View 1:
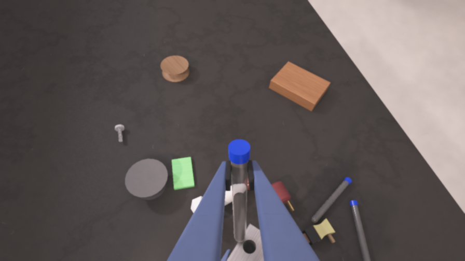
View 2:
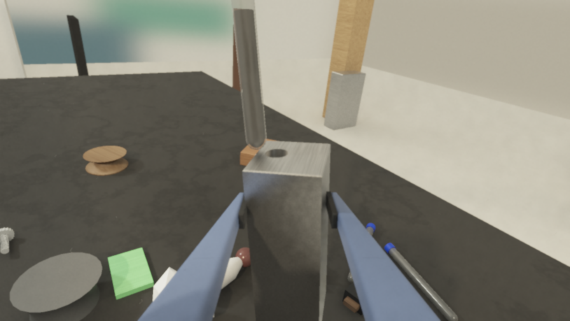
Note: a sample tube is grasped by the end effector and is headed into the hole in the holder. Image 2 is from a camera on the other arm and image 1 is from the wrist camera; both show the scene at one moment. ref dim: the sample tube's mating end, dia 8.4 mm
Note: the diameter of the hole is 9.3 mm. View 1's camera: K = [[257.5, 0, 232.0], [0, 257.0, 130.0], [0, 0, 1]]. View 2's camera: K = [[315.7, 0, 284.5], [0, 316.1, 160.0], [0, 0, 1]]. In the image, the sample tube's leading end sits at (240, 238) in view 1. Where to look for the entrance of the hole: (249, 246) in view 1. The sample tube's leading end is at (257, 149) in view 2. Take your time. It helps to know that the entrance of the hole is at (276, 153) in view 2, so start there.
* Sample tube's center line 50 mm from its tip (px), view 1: (239, 199)
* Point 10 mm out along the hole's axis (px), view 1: (249, 242)
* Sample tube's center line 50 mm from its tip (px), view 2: (244, 16)
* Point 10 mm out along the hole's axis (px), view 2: (275, 129)
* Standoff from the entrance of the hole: 1 mm
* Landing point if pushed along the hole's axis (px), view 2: (257, 151)
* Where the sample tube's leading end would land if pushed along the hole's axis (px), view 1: (240, 238)

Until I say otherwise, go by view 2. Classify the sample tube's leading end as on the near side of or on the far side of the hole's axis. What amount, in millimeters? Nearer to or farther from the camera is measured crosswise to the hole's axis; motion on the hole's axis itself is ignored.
Far side, 3 mm

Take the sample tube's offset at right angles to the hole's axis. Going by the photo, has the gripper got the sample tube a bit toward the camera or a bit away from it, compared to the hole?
A bit away from the camera, 3 mm.

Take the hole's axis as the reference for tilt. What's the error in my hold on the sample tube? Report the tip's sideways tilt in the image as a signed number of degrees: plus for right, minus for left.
2°

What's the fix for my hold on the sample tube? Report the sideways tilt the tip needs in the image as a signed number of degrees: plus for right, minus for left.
-2°

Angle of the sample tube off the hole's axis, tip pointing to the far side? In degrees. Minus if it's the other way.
-8

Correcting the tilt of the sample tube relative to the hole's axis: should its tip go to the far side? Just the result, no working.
Yes
